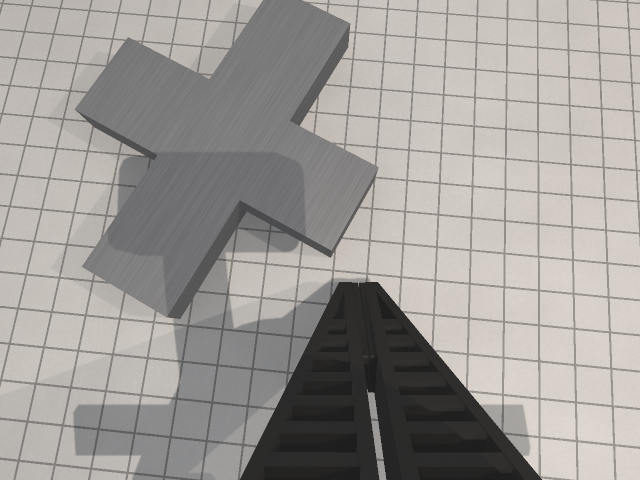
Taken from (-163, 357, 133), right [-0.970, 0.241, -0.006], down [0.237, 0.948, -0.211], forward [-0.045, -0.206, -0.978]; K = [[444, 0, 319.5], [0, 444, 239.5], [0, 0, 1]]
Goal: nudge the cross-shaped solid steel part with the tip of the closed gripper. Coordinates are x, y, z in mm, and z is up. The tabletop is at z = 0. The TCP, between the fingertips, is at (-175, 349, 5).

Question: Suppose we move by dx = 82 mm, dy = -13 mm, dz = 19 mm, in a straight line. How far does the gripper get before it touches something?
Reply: All the way

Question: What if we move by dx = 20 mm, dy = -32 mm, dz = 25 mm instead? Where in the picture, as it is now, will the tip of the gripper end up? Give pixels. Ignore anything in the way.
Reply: (251, 179)

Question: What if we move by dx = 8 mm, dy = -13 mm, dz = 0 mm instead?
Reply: (318, 261)

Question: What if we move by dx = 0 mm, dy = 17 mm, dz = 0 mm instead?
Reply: (373, 357)
